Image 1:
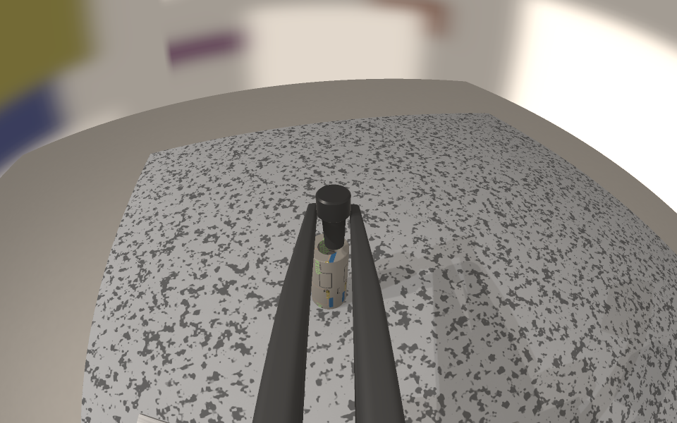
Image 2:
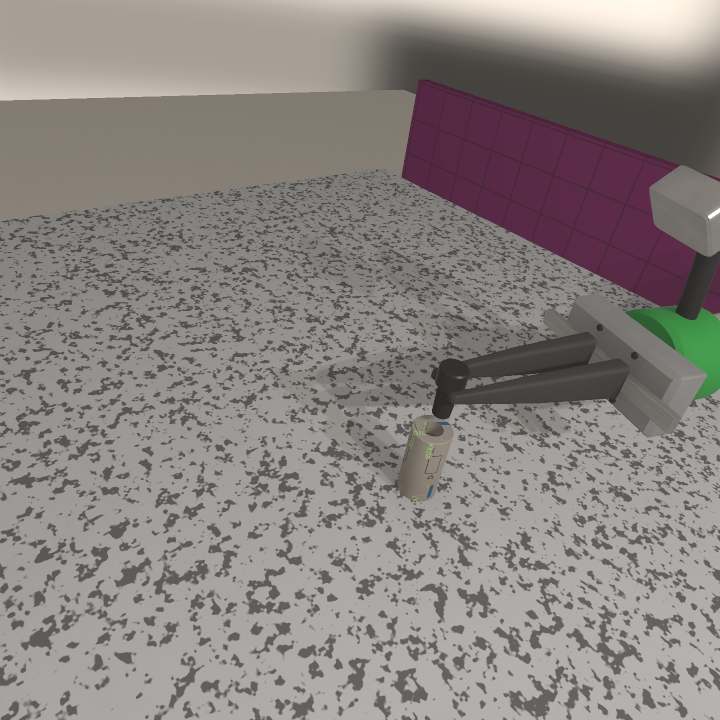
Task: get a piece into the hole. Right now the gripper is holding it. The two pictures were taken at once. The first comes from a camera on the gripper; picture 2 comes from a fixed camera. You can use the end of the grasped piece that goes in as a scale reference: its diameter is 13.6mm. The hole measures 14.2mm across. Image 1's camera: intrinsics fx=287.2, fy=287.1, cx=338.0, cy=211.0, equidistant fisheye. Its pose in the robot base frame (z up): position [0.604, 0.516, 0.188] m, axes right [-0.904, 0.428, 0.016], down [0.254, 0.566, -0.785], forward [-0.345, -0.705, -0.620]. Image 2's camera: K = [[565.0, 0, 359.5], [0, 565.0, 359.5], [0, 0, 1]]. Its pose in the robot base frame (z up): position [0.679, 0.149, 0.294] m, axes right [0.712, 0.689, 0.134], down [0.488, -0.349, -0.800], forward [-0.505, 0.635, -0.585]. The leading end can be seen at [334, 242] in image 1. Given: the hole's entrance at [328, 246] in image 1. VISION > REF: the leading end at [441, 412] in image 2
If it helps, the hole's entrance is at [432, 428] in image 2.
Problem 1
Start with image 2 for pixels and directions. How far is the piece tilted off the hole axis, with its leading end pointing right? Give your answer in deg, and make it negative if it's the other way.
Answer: -0.8

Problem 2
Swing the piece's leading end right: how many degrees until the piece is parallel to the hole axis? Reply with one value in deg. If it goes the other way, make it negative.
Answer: 0.8

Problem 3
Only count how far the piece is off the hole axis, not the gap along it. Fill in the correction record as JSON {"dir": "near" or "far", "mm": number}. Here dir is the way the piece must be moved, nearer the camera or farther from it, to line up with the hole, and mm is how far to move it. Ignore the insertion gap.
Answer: {"dir": "near", "mm": 6.6}

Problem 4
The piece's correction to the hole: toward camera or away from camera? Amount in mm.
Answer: Toward camera, 6.6 mm.

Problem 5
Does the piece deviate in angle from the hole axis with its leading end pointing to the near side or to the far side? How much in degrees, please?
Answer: Far side, 1.0°
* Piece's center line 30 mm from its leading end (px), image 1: [333, 203]
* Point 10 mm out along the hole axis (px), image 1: [328, 235]
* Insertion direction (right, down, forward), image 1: [-0.02, 0.78, 0.62]
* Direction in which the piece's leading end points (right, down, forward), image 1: [0.01, 0.78, 0.62]
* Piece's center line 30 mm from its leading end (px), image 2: [452, 376]
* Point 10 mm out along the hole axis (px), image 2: [436, 417]
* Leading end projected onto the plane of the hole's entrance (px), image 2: [437, 423]
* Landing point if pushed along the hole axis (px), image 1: [334, 253]
